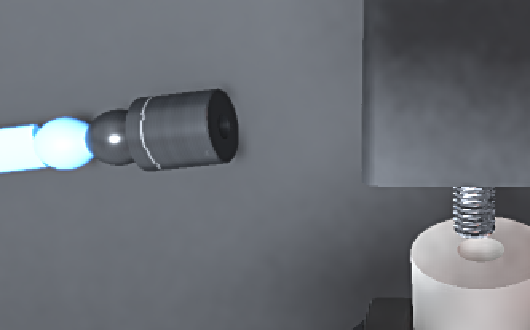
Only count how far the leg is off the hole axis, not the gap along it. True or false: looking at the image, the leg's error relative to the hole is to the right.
False
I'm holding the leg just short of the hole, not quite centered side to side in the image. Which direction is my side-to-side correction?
Rightward.
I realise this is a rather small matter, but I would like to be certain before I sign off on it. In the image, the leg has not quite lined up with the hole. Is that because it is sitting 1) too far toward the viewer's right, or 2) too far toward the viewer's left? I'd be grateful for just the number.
2
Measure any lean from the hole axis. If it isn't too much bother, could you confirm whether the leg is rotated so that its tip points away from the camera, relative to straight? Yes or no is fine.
No
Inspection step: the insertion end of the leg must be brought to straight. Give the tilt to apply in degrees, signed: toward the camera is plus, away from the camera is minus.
-3°
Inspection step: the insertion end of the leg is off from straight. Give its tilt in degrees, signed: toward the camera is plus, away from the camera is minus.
3°
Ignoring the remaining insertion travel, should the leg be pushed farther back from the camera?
Yes.
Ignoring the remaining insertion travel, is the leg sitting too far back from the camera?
No.
